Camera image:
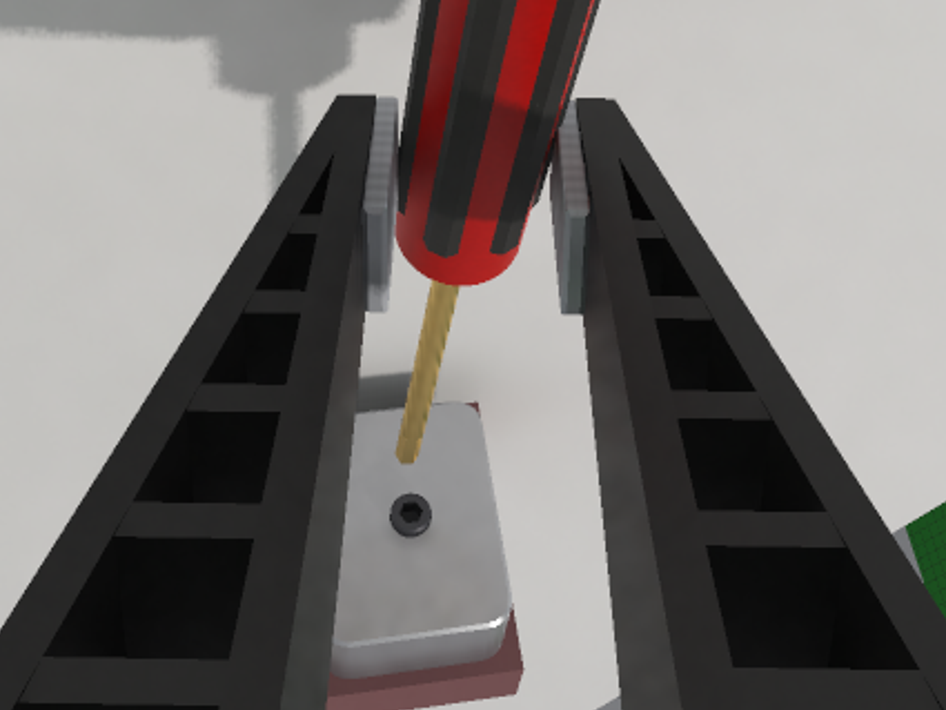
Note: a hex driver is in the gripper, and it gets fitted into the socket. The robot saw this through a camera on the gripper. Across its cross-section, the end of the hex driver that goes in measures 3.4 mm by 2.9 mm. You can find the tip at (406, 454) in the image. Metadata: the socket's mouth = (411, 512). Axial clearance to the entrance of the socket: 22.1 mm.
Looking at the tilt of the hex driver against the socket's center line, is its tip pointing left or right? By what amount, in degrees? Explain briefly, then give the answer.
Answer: Tip at (406, 454)
50 mm back along its center line: (441, 301)
If it were straight, that would be at (417, 288)
The difference has a component of 24.9 px right
At about 8.43 px/mm, that's 24.9 / 8.43 = 3.0 mm
Its back end leans asin(3.0 / 50) = 3° that way, so its tip points left
Answer: 3° left
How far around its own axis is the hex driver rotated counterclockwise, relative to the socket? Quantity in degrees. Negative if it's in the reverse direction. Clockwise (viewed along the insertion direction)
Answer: -9
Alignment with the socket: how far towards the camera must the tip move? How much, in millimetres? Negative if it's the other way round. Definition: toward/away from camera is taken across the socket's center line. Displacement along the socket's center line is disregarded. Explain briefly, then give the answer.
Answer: Tip at (406, 454), socket at (411, 512)
Gap along the axis ≈ 22.1 mm
Pushed straight in, it lands at (402, 510)
Its miss has a component of 0.7 px farther from the camera
Scale that way ≈ 6.17 px/mm
Offset = 0.7 / 6.17 = 0.1 mm
Answer: 0.1
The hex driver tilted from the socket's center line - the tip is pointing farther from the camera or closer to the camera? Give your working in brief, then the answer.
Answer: If it were straight, the hex driver would be seen about 23° from end-on
It's seen about 21° from end-on
Its back end leans 23 - 21 = 2° closer to the camera, so its tip points farther from the camera
Answer: Farther
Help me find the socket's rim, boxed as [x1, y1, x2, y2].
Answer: [399, 501, 422, 522]
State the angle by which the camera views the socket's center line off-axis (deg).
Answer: 21
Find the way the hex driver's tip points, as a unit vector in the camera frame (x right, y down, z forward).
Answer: [-0.11, 0.55, 0.83]
